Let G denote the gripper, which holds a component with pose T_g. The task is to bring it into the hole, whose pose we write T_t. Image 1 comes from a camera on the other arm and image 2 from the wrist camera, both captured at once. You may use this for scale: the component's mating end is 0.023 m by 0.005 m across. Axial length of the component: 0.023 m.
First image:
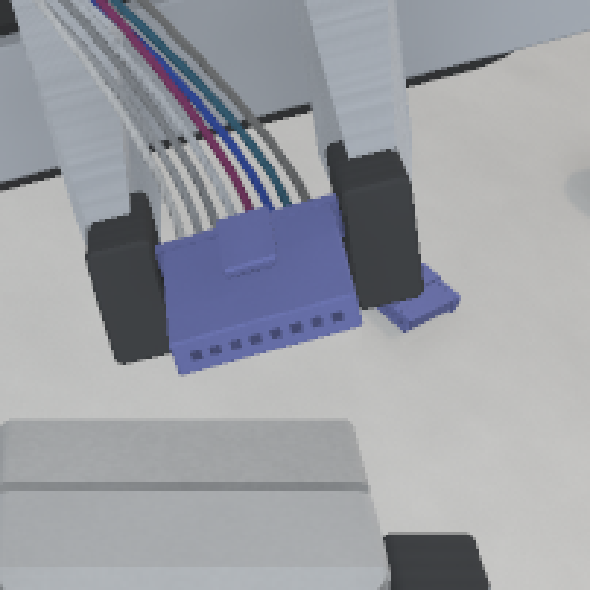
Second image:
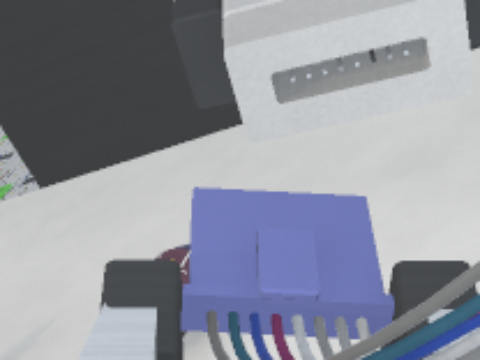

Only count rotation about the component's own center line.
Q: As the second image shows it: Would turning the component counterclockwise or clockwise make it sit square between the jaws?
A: counterclockwise

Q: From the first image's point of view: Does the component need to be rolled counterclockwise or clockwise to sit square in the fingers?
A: clockwise

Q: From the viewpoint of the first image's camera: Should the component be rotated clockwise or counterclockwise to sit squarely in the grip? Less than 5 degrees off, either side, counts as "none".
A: none

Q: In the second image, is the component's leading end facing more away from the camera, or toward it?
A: away
